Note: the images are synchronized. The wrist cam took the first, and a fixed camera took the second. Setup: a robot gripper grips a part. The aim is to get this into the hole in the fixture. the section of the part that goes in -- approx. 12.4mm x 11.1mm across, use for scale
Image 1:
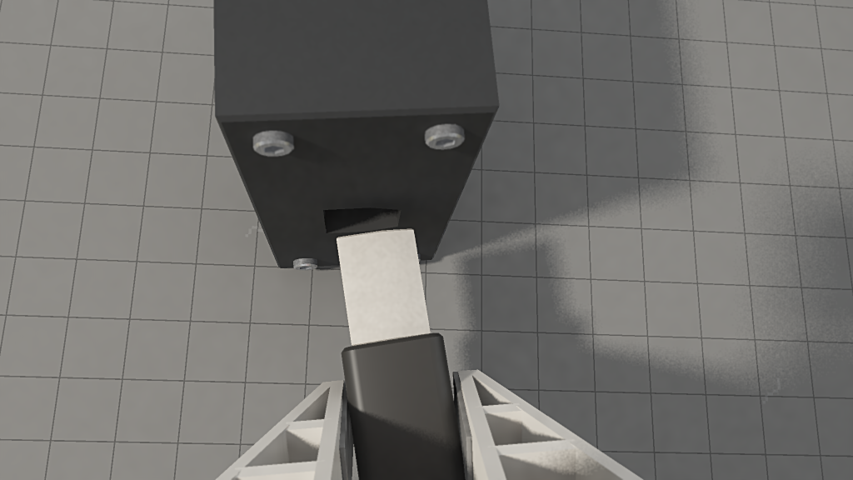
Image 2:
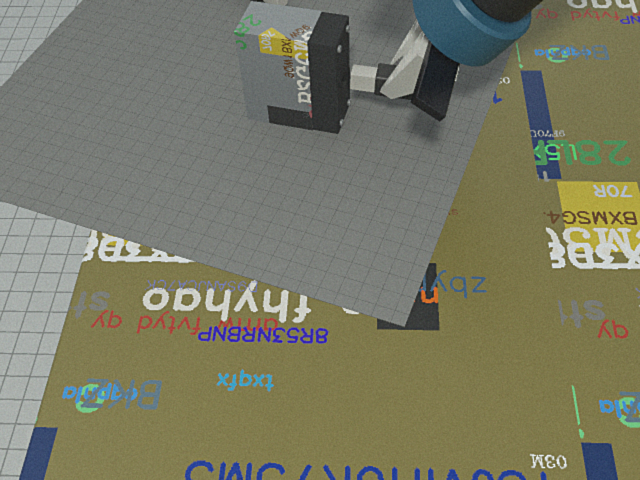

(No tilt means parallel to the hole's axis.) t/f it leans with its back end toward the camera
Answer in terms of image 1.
false
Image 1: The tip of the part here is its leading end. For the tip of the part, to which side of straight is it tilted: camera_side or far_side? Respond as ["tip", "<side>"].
["tip", "camera_side"]
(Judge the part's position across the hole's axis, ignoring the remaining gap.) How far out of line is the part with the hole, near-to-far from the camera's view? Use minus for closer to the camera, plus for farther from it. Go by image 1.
-4.7 mm
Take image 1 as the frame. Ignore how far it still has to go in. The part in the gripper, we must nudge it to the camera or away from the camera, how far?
Away from the camera, 4.7 mm.
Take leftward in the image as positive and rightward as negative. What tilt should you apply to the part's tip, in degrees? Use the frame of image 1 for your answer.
-5°
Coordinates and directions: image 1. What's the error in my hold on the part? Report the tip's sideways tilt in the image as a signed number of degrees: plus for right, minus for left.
-5°
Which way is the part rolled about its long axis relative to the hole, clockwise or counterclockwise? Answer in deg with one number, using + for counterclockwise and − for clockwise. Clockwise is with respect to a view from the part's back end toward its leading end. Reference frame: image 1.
4
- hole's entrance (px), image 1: (362, 220)
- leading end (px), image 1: (376, 239)
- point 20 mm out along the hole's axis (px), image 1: (370, 347)
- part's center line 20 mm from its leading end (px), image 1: (396, 373)
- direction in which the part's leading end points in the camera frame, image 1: [-0.16, -0.97, 0.19]
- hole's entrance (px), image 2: (344, 82)
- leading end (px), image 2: (351, 75)
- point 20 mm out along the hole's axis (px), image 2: (374, 87)
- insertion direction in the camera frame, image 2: [-0.96, -0.19, 0.20]
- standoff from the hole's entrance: 4.6 mm
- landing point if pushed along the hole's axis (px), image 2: (344, 74)
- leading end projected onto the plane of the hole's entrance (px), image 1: (374, 210)
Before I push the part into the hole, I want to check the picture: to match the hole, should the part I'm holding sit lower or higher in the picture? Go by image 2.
lower
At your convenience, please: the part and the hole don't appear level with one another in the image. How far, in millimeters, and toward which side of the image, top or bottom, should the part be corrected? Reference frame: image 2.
Toward the bottom, 4.8 mm
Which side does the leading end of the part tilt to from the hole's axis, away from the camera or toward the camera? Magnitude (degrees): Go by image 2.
6° toward
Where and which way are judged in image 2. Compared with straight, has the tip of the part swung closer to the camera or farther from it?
closer
